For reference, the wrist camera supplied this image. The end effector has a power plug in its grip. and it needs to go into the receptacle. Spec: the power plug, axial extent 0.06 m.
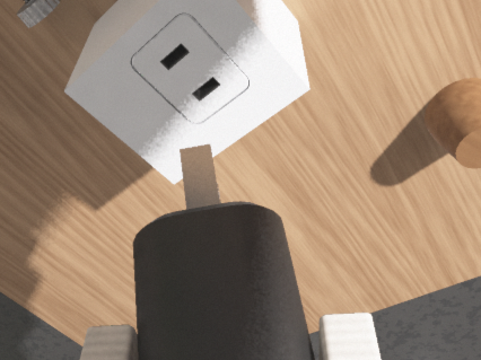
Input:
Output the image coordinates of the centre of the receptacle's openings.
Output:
(190, 73)
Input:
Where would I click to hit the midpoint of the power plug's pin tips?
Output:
(199, 167)
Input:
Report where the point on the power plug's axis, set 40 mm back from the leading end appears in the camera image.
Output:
(225, 346)
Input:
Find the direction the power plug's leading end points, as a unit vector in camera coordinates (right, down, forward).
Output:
[-0.13, -0.83, 0.54]
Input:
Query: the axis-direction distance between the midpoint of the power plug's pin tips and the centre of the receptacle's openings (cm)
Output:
4.63 cm
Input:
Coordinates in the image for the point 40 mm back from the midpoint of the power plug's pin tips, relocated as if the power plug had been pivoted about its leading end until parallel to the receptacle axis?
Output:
(186, 323)
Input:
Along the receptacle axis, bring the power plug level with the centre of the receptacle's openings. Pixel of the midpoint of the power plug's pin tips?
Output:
(208, 62)
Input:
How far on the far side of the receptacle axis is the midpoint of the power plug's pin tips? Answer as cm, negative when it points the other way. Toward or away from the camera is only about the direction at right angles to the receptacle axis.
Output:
-0.39
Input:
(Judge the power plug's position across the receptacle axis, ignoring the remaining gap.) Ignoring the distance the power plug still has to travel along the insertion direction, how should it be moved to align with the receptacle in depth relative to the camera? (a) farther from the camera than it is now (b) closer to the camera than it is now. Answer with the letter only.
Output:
a
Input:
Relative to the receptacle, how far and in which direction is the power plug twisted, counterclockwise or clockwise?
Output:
It's twisted 34° clockwise.
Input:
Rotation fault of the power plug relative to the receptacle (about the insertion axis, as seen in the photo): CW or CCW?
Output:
CW
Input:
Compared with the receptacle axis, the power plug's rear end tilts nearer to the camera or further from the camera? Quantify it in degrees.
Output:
Further, 11°
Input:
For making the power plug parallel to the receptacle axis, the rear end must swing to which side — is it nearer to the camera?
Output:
Yes
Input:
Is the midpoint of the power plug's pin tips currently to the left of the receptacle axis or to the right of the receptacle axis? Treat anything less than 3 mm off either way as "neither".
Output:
Right
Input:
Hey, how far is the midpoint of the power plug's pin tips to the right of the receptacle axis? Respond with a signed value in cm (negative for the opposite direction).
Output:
0.46
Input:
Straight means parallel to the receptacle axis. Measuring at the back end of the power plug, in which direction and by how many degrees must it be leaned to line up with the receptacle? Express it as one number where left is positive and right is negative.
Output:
+10°
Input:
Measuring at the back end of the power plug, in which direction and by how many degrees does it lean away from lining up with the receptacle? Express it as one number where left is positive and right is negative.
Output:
-10°
